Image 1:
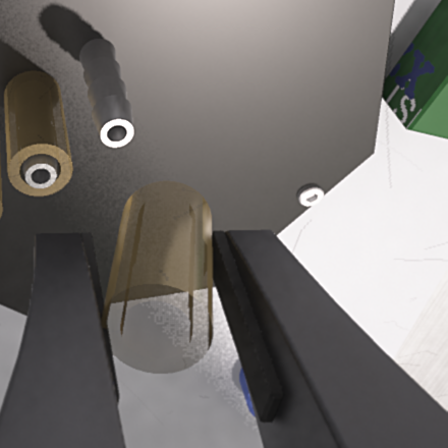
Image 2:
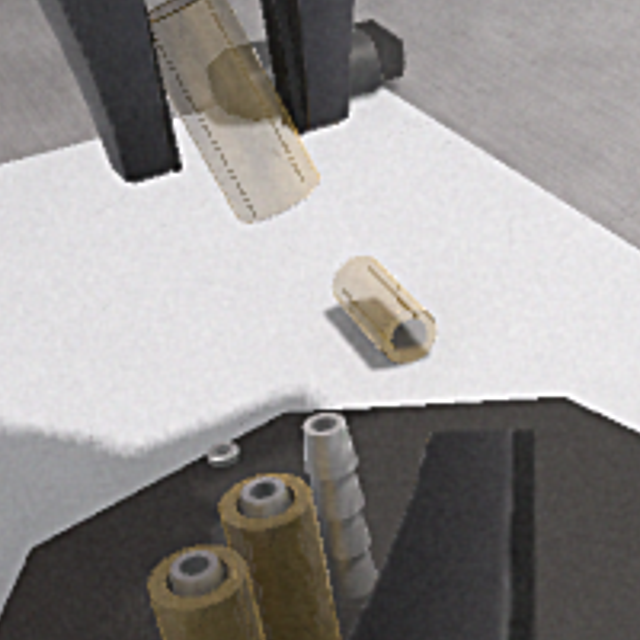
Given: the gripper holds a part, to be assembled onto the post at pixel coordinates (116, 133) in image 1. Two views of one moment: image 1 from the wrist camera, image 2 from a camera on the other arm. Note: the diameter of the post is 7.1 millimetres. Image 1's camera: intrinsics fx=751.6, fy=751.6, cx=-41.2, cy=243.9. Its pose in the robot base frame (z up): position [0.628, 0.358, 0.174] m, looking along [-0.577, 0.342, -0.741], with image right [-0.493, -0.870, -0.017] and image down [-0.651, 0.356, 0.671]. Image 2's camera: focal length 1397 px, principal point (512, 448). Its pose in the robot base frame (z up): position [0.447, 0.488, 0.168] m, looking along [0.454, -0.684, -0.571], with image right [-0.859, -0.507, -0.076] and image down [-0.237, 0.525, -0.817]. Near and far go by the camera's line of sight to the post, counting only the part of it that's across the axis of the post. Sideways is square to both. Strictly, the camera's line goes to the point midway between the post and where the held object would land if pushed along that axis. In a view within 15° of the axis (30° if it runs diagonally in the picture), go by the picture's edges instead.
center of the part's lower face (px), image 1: (166, 219)
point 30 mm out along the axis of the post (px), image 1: (146, 254)
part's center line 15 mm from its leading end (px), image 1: (160, 277)
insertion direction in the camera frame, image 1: [0.02, -0.67, 0.74]
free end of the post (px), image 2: (323, 424)
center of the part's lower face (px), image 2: (280, 199)
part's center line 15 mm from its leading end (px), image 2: (220, 90)
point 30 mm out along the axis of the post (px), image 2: (285, 217)
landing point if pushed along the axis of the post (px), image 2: (317, 399)
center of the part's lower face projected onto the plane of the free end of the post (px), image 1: (132, 102)
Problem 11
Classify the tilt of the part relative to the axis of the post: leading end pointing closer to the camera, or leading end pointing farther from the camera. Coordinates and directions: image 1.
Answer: farther
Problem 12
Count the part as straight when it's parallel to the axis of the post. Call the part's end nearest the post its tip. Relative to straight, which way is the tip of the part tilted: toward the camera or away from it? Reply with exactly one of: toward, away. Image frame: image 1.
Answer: away
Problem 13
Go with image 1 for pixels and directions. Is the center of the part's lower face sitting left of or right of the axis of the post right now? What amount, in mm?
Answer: 3.7 mm right
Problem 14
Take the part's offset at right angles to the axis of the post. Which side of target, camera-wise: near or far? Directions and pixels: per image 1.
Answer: Near.
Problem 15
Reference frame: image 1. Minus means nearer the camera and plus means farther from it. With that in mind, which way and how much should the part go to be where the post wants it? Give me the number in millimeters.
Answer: +5.1 mm
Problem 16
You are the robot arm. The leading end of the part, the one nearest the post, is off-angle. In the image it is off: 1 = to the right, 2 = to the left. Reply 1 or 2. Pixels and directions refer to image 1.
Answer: 1
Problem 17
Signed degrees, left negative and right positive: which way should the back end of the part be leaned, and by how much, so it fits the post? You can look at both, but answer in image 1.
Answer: +10°
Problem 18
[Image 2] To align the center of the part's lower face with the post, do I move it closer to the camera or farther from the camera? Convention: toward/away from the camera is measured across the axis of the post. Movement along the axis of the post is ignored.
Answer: closer
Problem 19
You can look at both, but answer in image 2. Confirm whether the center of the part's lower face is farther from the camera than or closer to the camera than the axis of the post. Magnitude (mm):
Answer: 6.3 mm farther
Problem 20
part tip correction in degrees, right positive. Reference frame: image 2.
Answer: -18
